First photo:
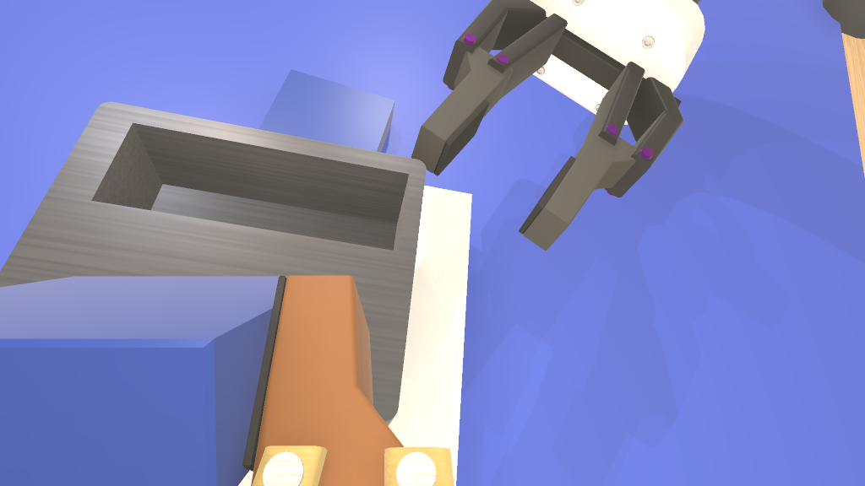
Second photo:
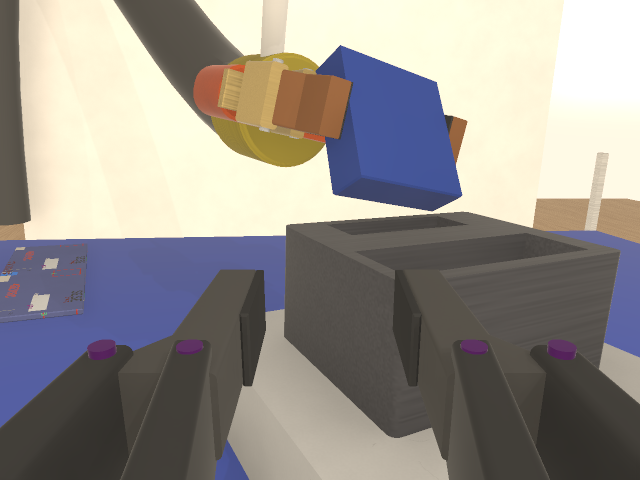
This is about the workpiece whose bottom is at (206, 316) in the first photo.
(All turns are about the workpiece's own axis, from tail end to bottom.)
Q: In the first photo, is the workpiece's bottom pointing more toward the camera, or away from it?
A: away
